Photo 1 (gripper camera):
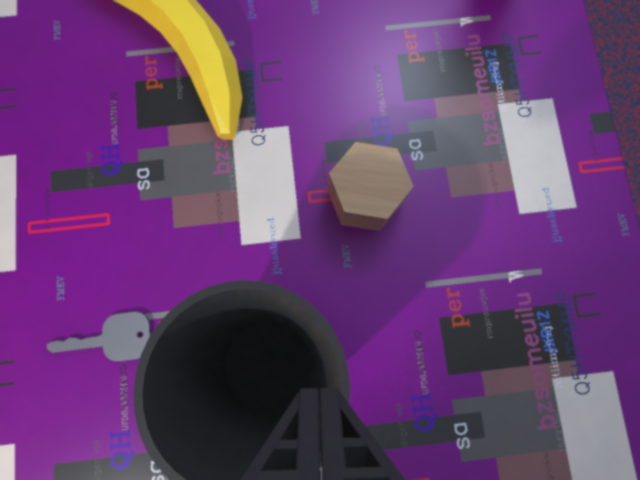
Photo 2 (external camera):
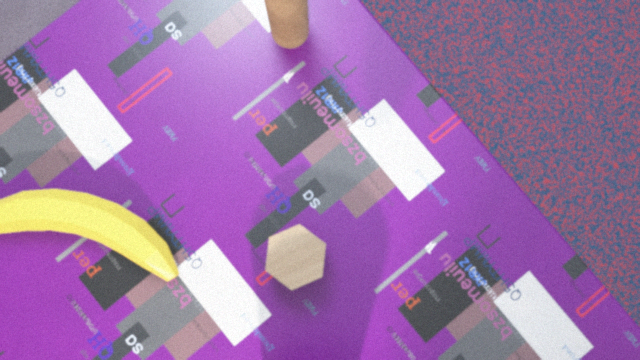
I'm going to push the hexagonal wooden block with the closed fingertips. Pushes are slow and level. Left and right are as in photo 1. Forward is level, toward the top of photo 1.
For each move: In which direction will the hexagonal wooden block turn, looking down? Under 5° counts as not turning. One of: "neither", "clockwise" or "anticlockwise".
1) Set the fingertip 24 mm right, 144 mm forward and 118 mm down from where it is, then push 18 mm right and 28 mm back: clockwise
